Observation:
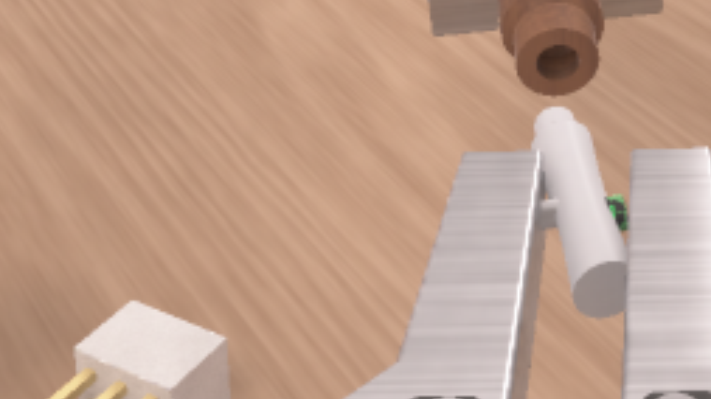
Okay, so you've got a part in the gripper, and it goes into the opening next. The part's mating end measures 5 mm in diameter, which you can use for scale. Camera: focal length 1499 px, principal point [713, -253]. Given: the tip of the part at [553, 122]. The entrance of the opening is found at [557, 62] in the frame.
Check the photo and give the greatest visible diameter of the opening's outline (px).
44 px
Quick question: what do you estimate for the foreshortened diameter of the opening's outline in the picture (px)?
35 px
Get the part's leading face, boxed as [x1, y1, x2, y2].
[533, 105, 573, 139]
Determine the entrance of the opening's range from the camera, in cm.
20.2 cm
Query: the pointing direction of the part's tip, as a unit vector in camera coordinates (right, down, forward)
[-0.28, -0.37, 0.89]
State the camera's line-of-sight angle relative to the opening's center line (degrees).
38 deg
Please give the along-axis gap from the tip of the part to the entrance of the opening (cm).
1.2 cm
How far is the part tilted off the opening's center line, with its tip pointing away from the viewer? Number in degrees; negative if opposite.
+3
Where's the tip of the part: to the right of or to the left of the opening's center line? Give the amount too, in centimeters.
Left, 0.2 cm
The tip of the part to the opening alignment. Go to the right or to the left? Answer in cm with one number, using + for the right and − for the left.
+0.2
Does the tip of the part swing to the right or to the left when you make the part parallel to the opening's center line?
Right
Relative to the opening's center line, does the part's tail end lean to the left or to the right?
Right
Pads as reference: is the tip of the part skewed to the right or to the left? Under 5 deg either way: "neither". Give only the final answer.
Left
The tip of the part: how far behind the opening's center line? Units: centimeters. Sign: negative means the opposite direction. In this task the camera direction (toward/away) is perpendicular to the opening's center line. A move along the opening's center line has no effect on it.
0.0
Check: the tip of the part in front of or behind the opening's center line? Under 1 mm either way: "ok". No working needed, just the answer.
ok
